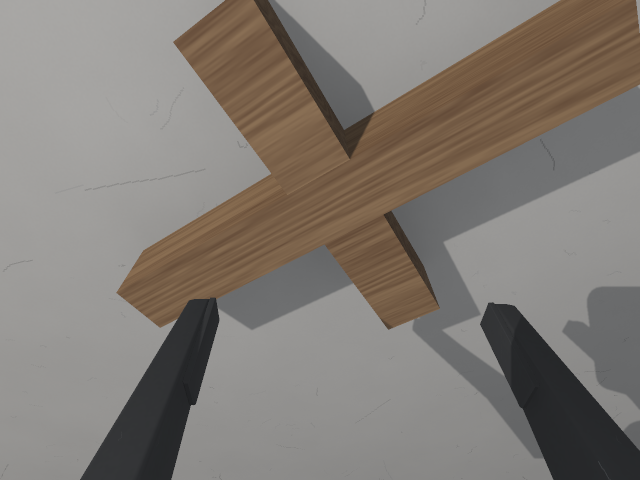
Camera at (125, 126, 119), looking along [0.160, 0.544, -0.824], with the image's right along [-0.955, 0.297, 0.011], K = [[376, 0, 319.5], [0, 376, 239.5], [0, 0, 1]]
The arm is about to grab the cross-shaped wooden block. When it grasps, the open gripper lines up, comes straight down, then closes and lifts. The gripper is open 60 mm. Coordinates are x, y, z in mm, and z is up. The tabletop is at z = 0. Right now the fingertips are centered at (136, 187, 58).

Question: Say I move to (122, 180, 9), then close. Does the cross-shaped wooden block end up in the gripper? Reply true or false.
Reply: false

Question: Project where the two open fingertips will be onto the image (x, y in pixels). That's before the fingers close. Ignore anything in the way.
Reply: (283, 172) and (470, 177)

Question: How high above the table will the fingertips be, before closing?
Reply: 9 mm
